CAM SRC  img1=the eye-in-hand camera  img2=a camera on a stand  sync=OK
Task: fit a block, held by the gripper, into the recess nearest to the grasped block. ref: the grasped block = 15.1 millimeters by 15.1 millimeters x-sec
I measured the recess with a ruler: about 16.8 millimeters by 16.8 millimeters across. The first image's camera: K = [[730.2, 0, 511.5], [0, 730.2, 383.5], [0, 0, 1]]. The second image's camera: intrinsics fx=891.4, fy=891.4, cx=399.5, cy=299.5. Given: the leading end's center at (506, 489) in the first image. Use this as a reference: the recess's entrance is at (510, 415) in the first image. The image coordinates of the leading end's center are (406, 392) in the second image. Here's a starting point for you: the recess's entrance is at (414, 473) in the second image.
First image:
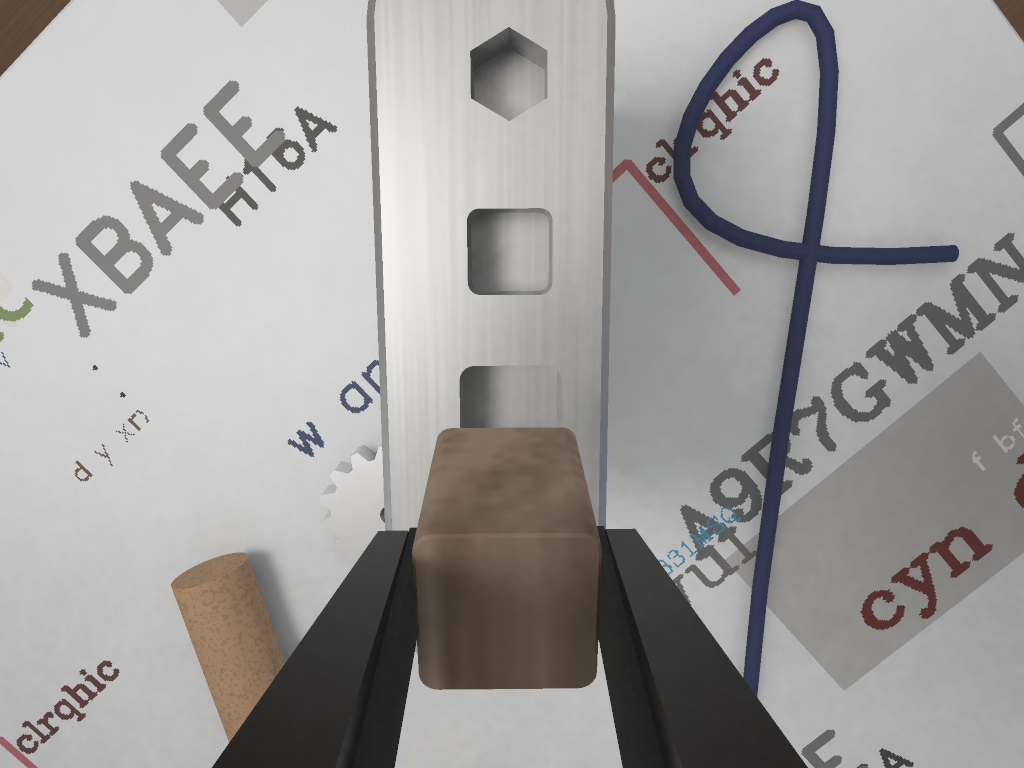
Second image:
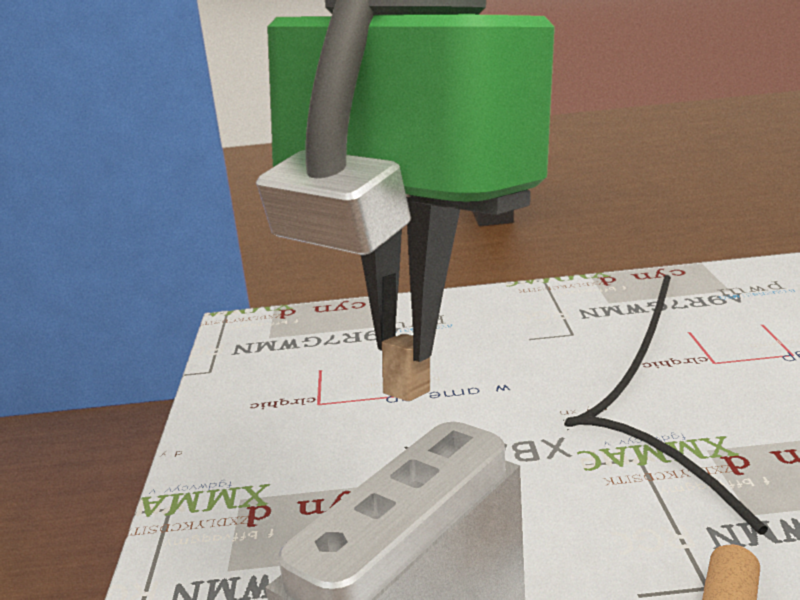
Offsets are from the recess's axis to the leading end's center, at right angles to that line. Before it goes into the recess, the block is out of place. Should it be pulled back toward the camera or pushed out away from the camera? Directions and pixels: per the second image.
Pushed out
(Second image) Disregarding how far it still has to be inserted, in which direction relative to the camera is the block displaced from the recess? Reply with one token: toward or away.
toward
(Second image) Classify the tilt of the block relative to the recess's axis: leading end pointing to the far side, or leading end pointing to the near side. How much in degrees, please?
7° to the near side
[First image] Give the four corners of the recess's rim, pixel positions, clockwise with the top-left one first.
(459, 365), (561, 365), (560, 464), (460, 464)
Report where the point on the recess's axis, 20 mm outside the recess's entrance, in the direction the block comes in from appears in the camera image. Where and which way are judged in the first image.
(510, 447)
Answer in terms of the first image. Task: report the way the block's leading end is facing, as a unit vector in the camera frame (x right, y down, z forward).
[-0.01, -0.32, 0.95]
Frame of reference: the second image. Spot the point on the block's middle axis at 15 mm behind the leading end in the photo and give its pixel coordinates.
(406, 358)
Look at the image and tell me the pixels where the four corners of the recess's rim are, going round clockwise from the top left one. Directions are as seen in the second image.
(387, 477), (411, 458), (441, 469), (418, 489)
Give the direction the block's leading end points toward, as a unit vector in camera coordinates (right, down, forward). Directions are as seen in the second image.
[0.00, 0.96, 0.29]
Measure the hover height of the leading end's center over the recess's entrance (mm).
41.1
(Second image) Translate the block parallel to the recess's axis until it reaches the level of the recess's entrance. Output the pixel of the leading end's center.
(414, 474)
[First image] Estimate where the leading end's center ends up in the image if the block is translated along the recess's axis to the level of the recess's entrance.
(508, 410)
